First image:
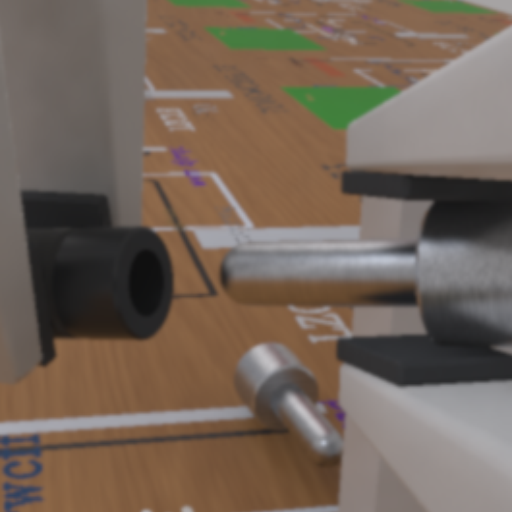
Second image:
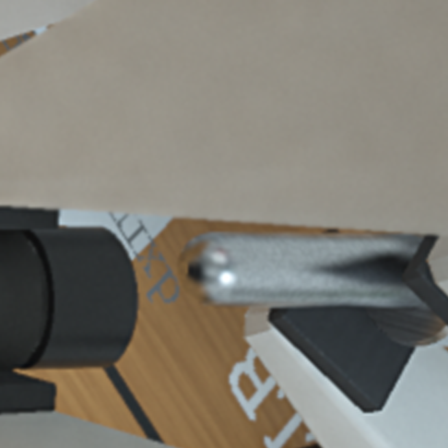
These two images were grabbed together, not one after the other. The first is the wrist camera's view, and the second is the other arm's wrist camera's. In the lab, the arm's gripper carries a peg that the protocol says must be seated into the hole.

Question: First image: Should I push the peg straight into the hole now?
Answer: Not yet. Move the peg 0.9 mm down in the image and 2.4 mm towards the camera. Then guide it straight in.
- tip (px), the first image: [223, 274]
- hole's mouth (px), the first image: [146, 282]
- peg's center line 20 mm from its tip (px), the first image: [388, 272]
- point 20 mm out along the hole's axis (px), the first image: [305, 282]
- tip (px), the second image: [183, 268]
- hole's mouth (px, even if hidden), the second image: [101, 296]
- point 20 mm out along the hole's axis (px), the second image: [285, 295]
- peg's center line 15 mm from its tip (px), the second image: [318, 269]
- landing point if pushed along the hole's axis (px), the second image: [101, 268]
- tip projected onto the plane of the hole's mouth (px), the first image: [157, 274]
